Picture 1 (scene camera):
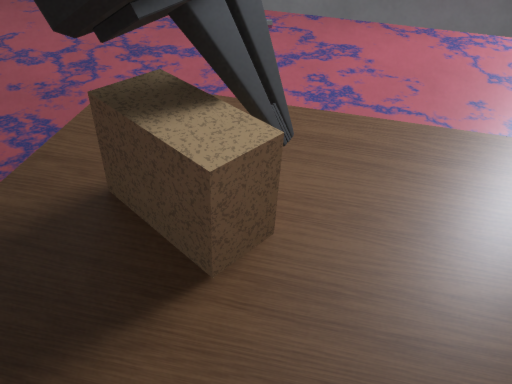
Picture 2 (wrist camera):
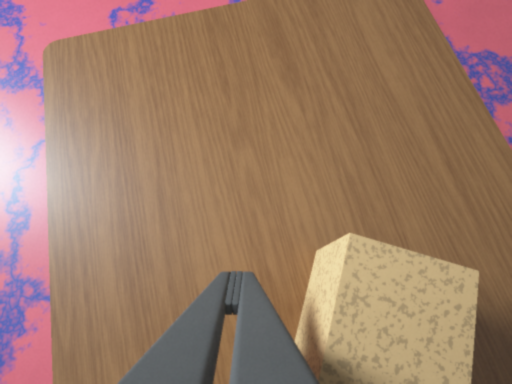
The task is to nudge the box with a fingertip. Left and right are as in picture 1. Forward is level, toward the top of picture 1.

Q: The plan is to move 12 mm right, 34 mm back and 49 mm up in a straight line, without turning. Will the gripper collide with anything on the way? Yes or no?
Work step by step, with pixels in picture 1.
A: Path of the gripper's tip: [286, 141] to [331, 84]
Height above the table: 28 mm to 77 mm
Nothing is in the way.
Answer: No
